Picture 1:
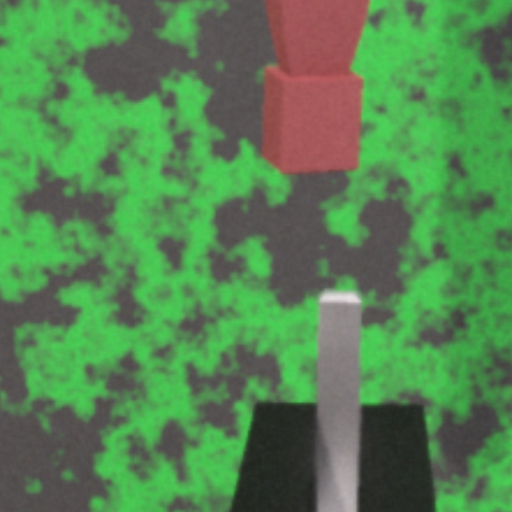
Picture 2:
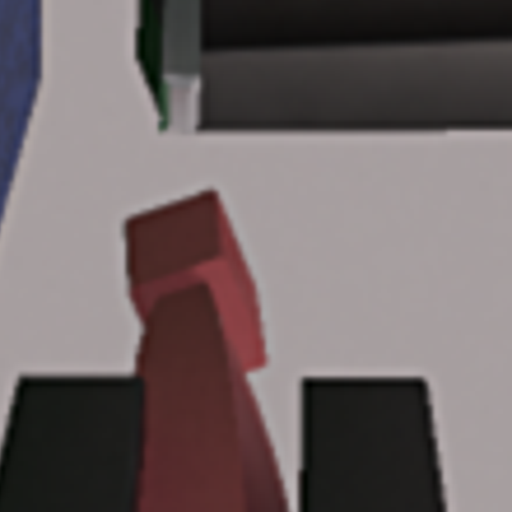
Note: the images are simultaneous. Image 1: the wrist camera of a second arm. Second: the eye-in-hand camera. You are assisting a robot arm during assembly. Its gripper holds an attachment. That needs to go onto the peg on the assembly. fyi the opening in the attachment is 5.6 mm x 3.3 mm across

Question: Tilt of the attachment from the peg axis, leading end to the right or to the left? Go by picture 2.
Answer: Left

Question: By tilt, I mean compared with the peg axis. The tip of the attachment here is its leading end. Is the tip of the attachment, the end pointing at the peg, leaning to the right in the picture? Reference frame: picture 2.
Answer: No

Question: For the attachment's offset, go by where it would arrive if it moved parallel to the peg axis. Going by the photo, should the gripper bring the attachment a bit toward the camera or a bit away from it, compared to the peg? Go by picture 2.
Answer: A bit toward the camera, 4 mm.

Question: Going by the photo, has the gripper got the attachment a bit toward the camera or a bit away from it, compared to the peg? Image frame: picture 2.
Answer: A bit away from the camera, 4 mm.

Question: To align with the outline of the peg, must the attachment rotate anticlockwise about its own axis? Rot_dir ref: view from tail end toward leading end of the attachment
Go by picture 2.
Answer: No

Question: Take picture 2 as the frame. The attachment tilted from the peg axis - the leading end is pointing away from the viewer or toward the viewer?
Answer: Away
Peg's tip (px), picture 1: [339, 292]
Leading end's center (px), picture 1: [309, 164]
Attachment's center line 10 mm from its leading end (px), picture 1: [313, 79]
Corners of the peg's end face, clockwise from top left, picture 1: [324, 290], [355, 290], [355, 294], [324, 293]
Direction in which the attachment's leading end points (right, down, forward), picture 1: [-0.06, 0.92, 0.38]
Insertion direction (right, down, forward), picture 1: [-0.02, 0.95, 0.33]
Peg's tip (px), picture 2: [179, 109]
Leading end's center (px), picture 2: [190, 254]
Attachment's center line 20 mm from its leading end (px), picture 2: [205, 397]
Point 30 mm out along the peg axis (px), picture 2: [173, 316]
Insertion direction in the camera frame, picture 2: [-0.03, -0.52, 0.86]
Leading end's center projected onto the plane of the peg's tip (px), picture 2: [192, 149]
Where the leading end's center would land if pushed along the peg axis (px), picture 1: [310, 295]

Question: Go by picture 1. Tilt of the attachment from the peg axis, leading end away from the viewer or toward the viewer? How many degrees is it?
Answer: Away, 3°
